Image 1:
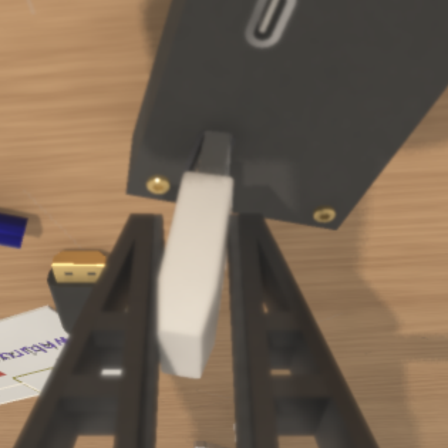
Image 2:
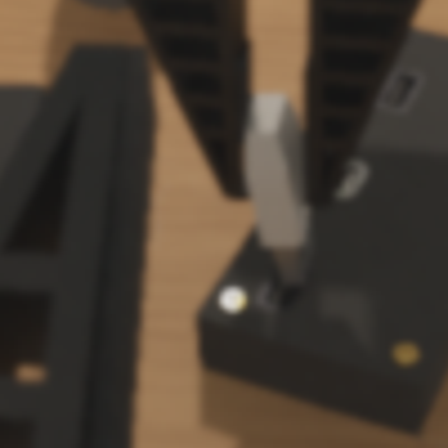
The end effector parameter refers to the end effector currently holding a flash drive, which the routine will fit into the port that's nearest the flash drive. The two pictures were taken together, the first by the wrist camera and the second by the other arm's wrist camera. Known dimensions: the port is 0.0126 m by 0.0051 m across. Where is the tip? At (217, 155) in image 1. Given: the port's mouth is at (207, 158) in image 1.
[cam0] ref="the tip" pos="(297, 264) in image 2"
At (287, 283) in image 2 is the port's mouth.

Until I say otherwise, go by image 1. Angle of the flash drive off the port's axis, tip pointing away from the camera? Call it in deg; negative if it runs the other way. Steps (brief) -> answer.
If it were straight, the flash drive would be seen about 48° from end-on
It's seen about 45° from end-on
Its tail end leans 48 - 45 = 3° nearer to the camera, so its tip points further from the camera
So: 3
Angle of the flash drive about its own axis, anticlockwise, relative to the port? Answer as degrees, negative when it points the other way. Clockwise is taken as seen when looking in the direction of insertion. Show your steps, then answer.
Across its tip, its midline runs from (205, 154) to (229, 156)
Matched to the port, that would run from (205, 151) to (229, 159)
So it's rolled about 16° anticlockwise
So: 16
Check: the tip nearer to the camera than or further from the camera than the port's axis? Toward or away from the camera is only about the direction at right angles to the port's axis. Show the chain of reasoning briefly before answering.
Image 1: tip at (217, 155), port at (207, 158)
Image 2: tip at (297, 264), port at (287, 283)
Let g be the gap along the axis, d the offset away from image 1's camera, and s the offset to the right in image 1
s ≈ 1.8 mm
In image 1 it looks -0.6 mm out along the axis: 0.74 g + 0.67 d - 0.01 s = -0.6
In image 2 it looks 3.7 mm out along the axis: 0.68 g - 0.73 d - 0.08 s = 3.7
Solving: g = 2.2 mm, d = -3.3 mm
So: nearer
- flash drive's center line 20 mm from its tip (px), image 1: (200, 246)
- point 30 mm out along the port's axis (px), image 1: (210, 309)
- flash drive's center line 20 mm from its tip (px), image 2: (281, 186)
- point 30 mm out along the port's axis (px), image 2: (285, 170)
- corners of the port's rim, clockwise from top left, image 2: (288, 258), (311, 265), (286, 308), (261, 301)
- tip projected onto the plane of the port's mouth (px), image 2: (297, 271)
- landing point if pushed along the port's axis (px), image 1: (217, 146)
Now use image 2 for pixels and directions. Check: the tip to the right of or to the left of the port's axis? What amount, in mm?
2.1 mm right
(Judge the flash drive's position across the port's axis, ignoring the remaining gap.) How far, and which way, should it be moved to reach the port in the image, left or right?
2.1 mm left
